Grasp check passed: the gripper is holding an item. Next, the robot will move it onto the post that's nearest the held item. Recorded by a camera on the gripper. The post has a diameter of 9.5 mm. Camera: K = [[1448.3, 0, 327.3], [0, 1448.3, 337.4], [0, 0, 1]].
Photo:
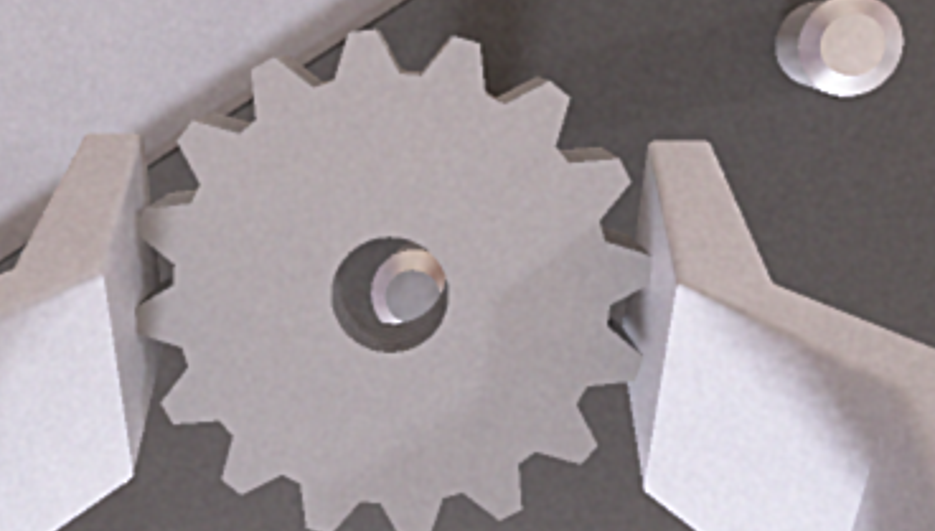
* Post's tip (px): (412, 297)
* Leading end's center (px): (392, 270)
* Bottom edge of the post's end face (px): (412, 325)
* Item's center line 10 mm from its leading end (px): (390, 288)
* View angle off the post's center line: 13.5°
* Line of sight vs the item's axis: 9.2°
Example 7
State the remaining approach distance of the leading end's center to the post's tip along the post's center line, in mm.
Hard to tell from nearly end-on: roughly 5 to 21 mm. A look from the side would help.
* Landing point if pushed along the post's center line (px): (409, 255)
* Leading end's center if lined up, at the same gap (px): (396, 315)
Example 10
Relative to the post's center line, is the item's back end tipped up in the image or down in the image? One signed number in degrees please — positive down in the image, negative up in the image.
0.0
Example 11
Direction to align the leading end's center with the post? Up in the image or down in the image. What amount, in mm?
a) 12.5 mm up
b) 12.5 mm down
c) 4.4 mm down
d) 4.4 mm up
c
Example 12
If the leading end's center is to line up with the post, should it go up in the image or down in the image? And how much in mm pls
Down, 4.4 mm
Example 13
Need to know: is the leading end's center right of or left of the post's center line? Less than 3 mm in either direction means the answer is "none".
none
